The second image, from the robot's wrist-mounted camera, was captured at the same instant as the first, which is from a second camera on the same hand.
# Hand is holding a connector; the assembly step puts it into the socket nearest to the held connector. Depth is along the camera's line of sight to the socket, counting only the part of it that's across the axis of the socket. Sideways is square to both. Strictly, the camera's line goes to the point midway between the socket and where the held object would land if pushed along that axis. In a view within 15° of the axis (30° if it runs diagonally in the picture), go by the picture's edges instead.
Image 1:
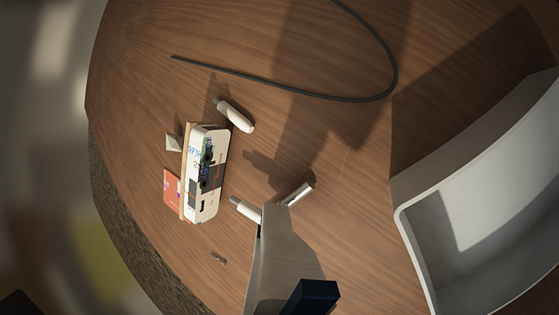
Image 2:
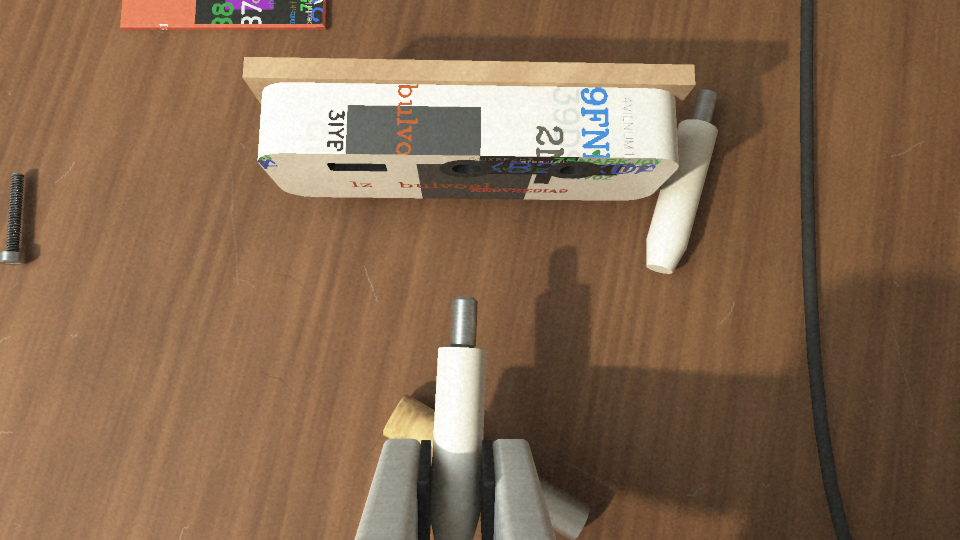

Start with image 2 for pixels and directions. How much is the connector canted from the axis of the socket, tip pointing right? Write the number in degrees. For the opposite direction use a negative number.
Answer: 2
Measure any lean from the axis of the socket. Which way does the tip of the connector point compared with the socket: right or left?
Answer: Right
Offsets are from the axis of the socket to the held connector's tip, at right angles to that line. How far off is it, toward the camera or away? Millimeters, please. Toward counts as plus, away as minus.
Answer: -2.6 mm
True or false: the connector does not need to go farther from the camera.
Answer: True
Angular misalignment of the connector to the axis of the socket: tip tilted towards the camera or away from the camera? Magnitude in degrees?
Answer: 1° away
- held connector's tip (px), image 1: (230, 197)
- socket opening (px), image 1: (204, 183)
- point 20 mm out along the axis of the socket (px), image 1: (221, 194)
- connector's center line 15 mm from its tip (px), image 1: (245, 207)
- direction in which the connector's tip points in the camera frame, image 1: [-0.83, -0.40, 0.38]
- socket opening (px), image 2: (466, 168)
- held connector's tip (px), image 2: (465, 297)
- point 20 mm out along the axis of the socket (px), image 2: (465, 259)
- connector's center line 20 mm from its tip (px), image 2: (460, 392)
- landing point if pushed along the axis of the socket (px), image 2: (466, 172)
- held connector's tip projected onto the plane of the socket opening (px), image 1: (206, 182)
